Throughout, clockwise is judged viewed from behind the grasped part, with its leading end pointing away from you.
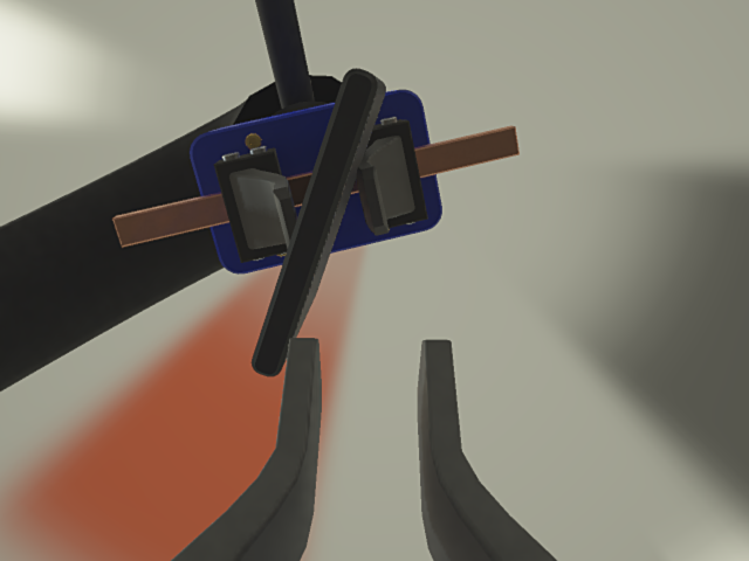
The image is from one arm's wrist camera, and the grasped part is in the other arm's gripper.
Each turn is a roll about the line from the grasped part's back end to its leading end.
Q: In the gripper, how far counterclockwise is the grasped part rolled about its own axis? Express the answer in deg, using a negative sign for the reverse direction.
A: 32

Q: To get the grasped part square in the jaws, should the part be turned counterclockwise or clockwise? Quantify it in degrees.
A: Clockwise, 32°
